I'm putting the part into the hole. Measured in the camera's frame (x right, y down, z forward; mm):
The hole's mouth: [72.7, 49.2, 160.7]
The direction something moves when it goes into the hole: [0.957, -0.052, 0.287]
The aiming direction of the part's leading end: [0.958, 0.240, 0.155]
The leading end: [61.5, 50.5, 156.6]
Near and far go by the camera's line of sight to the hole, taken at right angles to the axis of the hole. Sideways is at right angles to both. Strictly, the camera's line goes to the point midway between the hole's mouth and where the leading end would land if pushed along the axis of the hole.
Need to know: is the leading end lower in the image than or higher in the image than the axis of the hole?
Lower
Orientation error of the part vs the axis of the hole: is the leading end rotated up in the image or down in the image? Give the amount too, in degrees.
Down, 18°
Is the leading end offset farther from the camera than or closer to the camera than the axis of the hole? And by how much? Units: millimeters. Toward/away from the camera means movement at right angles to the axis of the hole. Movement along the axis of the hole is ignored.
0 mm
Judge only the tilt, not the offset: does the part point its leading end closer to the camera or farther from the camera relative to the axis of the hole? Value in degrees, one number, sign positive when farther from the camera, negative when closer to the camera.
0
